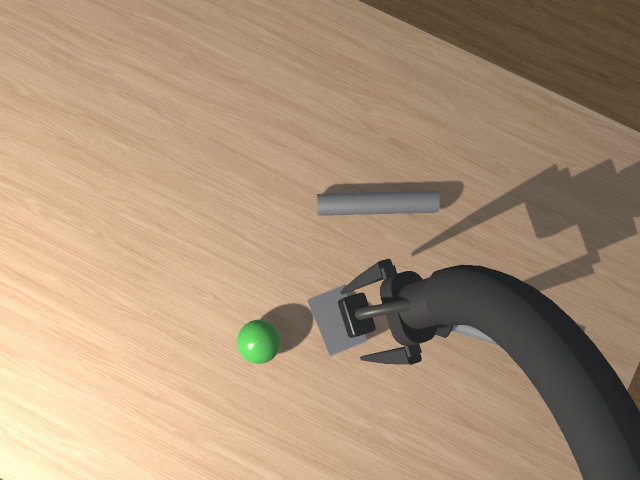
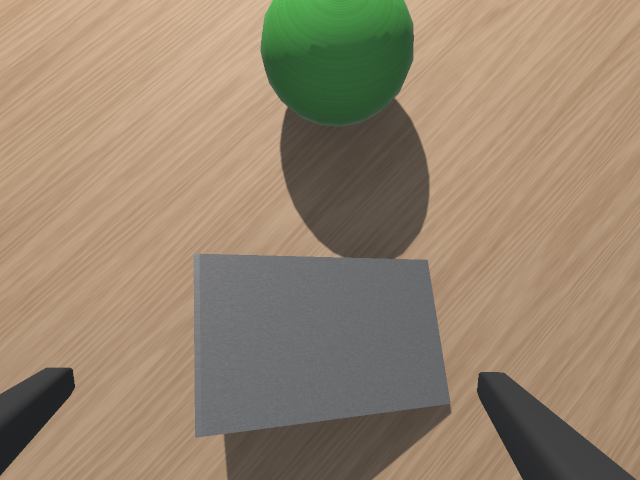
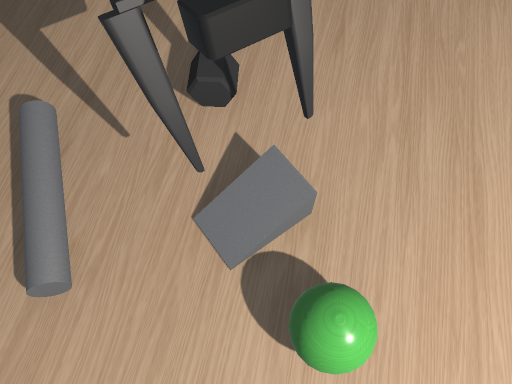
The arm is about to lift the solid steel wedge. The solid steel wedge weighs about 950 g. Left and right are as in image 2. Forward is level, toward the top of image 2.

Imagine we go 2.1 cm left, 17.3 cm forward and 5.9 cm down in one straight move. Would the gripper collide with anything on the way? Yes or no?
Yes
